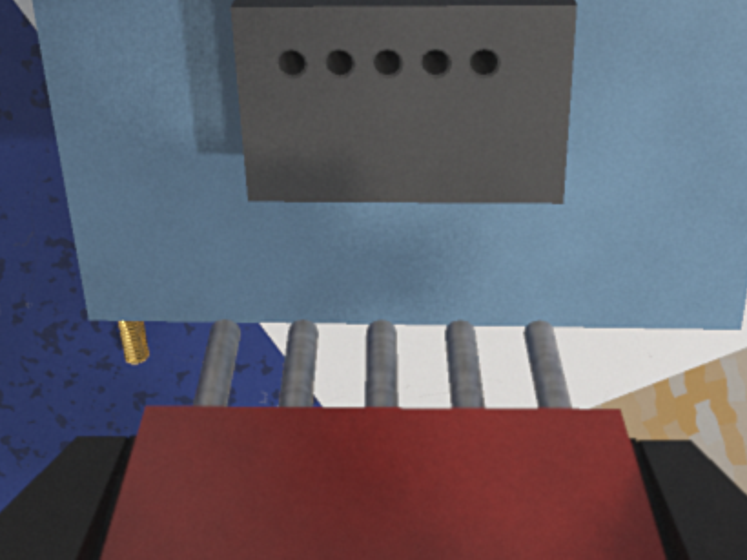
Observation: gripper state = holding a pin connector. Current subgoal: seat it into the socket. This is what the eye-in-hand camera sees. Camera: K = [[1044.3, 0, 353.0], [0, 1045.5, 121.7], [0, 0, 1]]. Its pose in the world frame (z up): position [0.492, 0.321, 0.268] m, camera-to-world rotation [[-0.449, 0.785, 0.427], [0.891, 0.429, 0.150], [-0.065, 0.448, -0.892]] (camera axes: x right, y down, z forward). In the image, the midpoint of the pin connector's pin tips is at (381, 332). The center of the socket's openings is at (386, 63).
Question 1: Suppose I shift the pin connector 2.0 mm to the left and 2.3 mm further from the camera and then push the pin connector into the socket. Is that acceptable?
No. Tilt the pin connector's back end 2 deg to the left, pivoting on its leading end. Then make that move, and push it straight in.
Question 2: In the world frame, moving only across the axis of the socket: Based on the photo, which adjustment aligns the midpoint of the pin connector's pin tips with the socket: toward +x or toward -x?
+x
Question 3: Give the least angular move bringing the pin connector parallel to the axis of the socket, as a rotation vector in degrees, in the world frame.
[2, 1, 0]
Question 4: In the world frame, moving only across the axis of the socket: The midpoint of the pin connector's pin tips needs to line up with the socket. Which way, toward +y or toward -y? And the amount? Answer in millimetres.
0.9 mm -y
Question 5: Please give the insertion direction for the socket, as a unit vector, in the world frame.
[0.00, 0.00, -1.00]
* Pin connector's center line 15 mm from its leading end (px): (381, 437)
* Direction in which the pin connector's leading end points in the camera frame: [0.02, -0.44, 0.90]
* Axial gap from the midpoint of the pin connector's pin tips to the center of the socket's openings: 73.7 mm
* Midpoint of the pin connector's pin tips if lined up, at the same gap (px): (360, 348)
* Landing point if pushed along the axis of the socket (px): (399, 52)
